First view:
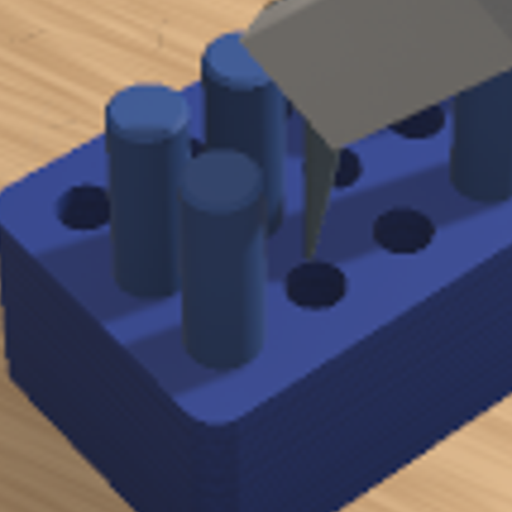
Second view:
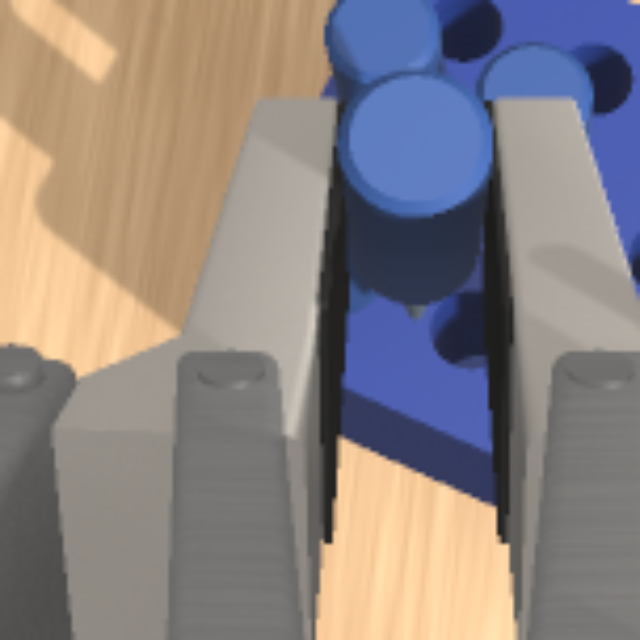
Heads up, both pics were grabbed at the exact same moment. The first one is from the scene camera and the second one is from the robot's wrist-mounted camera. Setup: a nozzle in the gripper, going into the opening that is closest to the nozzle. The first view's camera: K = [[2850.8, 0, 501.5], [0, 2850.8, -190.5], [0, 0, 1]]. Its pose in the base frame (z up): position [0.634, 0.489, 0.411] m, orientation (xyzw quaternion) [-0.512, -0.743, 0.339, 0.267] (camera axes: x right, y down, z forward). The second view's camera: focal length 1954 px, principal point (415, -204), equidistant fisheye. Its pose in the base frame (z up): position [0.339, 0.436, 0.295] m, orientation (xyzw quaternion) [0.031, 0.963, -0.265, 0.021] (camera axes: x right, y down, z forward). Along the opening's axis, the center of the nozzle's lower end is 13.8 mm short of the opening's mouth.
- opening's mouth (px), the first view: (315, 285)
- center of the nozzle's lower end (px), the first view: (308, 257)
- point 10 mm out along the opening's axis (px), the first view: (316, 243)
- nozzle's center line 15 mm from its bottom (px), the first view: (317, 190)
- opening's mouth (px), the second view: (471, 329)
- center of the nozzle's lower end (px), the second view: (415, 313)
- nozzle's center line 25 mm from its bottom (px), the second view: (415, 266)
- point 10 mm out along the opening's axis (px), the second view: (469, 308)
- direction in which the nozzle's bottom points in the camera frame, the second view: [0.00, 0.46, 0.89]
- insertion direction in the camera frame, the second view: [0.06, 0.51, 0.86]
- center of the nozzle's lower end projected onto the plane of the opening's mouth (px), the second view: (421, 342)
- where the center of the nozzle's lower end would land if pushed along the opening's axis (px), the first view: (308, 315)

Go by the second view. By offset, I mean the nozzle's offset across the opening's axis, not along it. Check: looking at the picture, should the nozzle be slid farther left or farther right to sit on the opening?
Farther right

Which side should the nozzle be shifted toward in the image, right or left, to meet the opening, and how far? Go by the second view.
Right, 6.2 mm

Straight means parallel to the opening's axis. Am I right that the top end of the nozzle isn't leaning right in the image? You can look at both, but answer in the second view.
No

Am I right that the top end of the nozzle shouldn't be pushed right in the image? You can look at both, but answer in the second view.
Yes

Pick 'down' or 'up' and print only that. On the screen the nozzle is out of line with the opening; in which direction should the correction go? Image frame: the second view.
up

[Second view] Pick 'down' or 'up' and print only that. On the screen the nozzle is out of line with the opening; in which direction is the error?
down

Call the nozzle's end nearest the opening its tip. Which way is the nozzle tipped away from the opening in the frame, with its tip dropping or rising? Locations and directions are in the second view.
rising

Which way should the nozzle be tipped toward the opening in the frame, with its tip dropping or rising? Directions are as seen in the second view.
dropping
